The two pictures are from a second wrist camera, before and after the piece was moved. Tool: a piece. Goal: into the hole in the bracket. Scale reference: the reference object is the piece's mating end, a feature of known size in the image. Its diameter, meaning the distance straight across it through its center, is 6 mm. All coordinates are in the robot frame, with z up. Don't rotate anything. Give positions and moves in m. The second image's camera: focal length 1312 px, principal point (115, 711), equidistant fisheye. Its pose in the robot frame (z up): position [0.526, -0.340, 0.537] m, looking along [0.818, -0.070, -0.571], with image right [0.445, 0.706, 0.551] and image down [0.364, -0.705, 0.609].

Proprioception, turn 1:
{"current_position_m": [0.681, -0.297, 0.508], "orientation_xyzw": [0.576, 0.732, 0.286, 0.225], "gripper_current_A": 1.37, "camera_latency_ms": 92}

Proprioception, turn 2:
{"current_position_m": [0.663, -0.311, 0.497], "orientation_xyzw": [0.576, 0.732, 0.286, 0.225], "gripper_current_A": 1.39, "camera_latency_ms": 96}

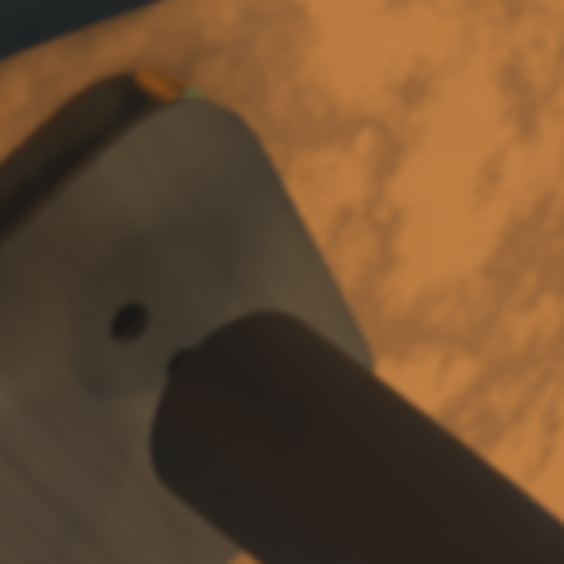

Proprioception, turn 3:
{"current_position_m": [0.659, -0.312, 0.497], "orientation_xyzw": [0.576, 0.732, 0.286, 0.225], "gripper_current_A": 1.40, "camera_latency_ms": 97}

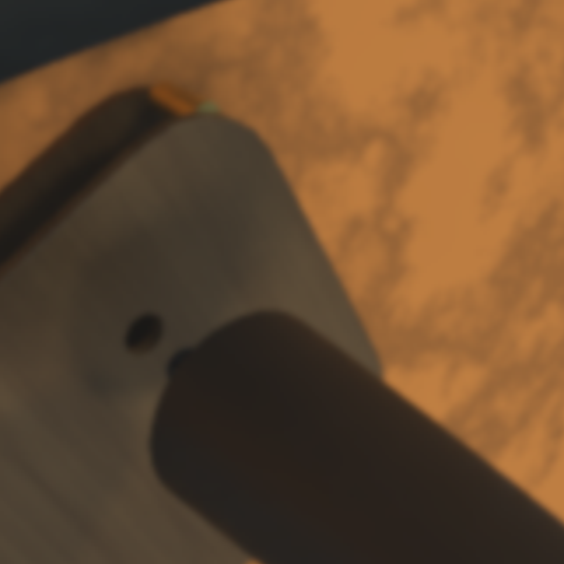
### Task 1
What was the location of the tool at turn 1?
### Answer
[0.681, -0.297, 0.508]
